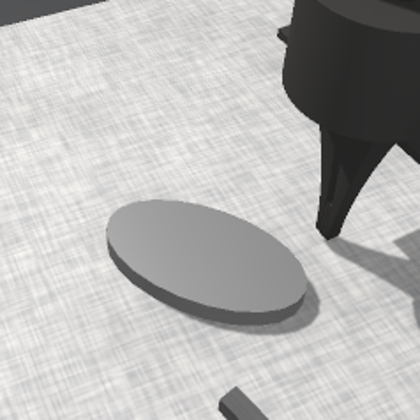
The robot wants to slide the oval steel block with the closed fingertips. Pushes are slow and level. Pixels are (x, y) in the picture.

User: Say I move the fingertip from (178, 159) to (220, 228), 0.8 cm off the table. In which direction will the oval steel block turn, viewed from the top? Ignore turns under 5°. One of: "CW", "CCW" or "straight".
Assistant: CW
